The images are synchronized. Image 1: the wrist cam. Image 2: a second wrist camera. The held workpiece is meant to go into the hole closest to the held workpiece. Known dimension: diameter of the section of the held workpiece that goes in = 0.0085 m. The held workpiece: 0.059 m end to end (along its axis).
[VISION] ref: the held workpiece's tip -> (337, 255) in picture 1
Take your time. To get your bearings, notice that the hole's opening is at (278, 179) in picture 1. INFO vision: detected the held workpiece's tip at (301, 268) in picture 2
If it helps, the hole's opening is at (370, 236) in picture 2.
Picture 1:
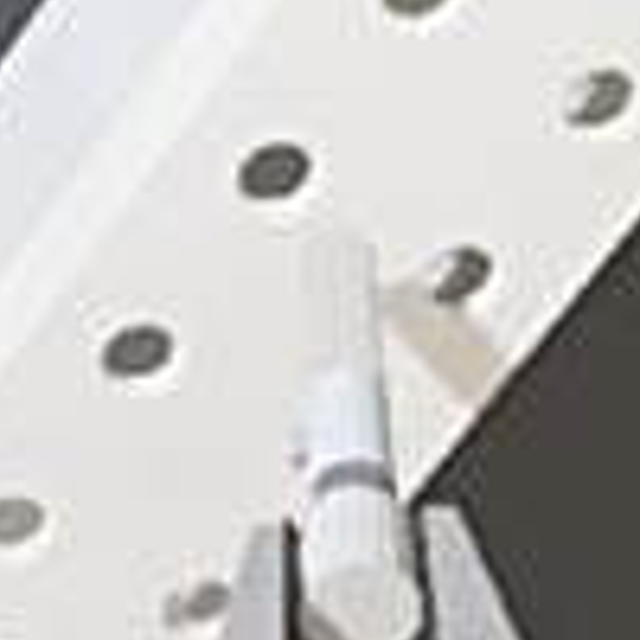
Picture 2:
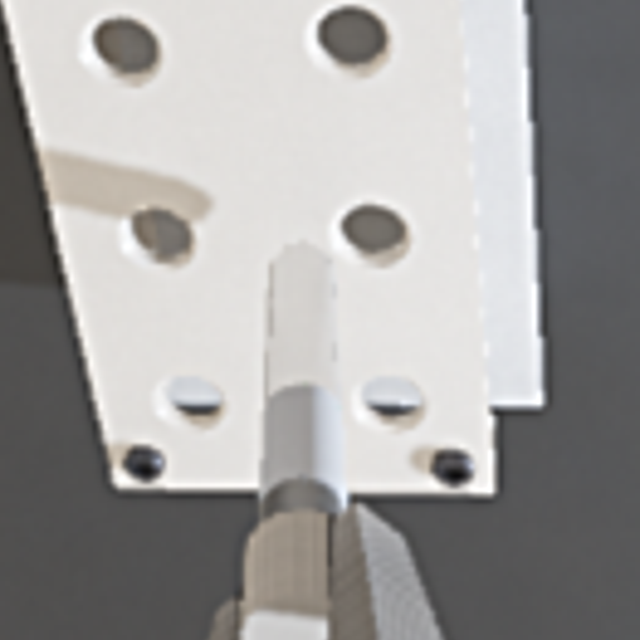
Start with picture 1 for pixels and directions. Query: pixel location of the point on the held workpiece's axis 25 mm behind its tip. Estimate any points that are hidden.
(345, 380)
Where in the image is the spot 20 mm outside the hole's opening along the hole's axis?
(306, 269)
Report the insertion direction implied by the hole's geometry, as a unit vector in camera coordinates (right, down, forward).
[-0.21, -0.37, 0.91]
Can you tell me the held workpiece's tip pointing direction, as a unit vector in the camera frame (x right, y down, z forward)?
[-0.06, -0.36, 0.93]
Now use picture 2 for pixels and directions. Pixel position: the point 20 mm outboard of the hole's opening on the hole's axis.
(357, 335)
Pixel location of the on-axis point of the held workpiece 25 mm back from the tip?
(302, 392)
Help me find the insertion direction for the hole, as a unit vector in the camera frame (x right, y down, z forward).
[0.14, -0.45, 0.88]
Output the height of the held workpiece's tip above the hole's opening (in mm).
8.7
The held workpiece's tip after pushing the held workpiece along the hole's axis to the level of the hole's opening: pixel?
(310, 228)
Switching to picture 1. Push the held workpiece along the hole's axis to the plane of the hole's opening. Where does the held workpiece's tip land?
(324, 217)
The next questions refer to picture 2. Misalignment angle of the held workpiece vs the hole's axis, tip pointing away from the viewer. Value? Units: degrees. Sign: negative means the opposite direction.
+6
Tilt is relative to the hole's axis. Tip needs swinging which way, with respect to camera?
Toward the camera.
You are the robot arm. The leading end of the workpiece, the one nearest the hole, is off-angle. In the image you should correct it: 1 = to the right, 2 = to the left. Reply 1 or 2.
1
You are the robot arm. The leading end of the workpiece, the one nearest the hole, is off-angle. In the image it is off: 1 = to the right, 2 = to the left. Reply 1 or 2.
2
